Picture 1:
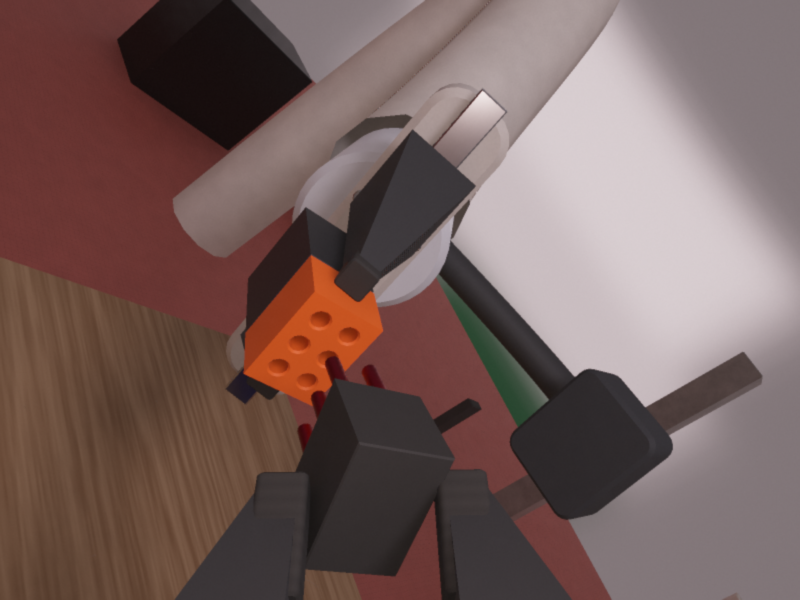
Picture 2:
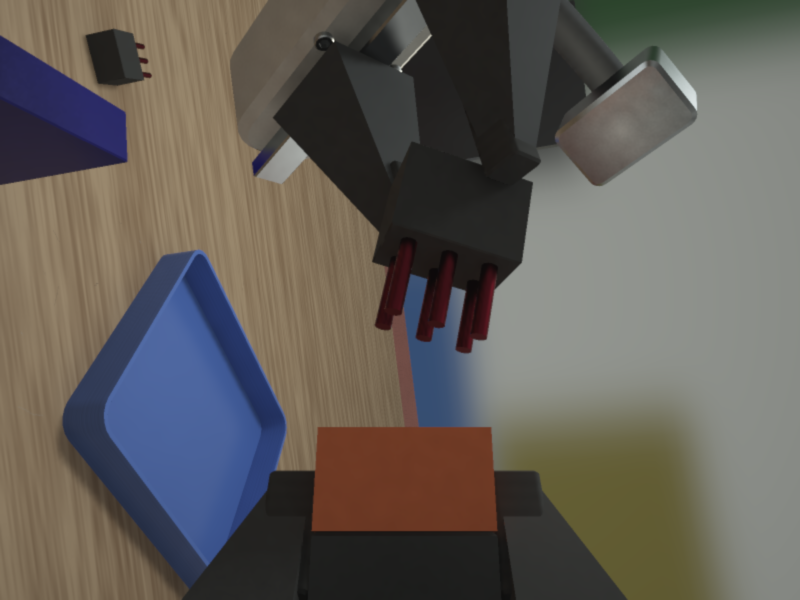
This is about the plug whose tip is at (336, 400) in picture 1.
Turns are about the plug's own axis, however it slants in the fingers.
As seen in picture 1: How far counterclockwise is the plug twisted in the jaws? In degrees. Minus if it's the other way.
-23
